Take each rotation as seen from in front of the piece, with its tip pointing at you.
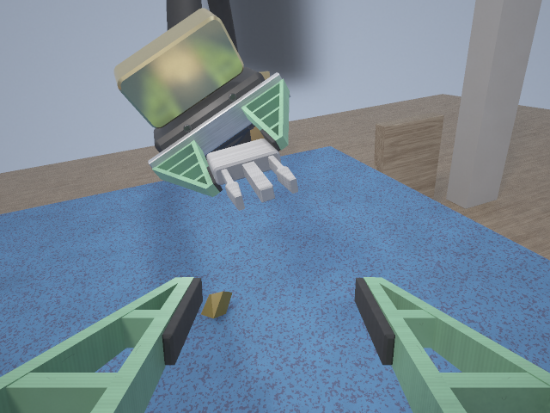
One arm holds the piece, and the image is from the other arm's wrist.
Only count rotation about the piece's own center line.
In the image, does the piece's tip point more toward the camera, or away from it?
toward
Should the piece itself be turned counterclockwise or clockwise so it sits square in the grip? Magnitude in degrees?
20° counterclockwise
